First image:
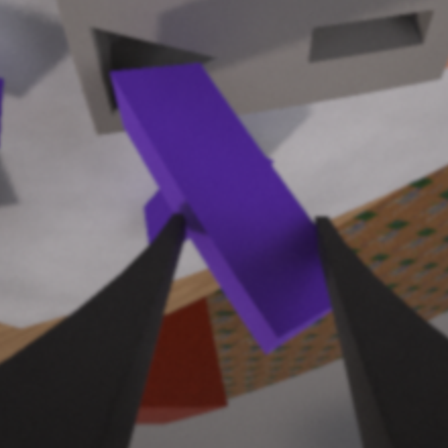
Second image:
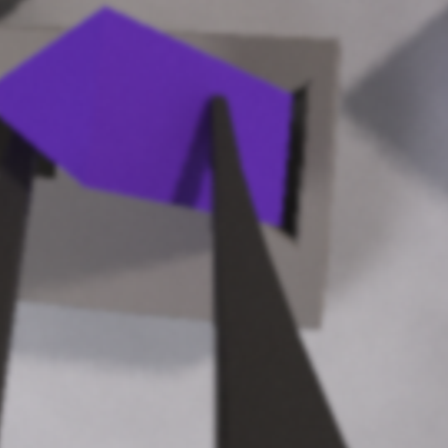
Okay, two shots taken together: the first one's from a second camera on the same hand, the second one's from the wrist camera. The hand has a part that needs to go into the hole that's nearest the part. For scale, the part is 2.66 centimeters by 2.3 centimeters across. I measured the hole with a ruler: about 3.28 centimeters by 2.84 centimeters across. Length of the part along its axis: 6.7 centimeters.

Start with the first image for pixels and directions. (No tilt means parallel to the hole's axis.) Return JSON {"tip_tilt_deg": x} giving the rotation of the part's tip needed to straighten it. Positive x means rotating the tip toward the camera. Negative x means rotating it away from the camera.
{"tip_tilt_deg": -5.9}
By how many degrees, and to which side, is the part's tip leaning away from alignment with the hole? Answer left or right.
21.1 degrees, left
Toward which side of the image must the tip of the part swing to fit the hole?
Right
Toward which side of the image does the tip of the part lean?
Left
